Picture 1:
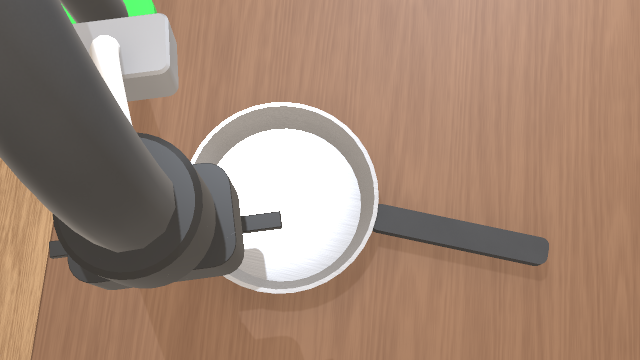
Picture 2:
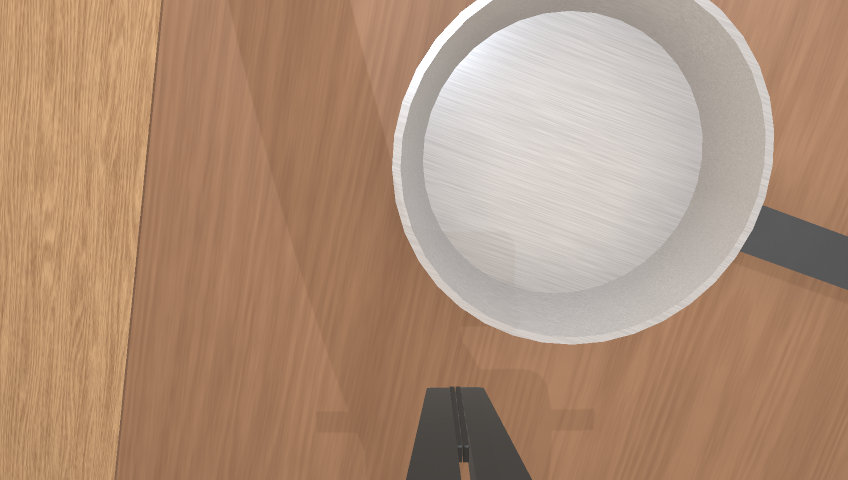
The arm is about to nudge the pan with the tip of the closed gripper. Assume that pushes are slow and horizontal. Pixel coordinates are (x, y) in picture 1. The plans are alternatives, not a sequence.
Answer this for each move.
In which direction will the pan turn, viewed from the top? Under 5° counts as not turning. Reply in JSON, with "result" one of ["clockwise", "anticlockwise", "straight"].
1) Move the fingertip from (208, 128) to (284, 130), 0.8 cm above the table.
{"result": "clockwise"}
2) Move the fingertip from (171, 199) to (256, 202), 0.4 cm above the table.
{"result": "straight"}
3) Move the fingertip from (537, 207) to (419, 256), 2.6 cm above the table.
{"result": "clockwise"}
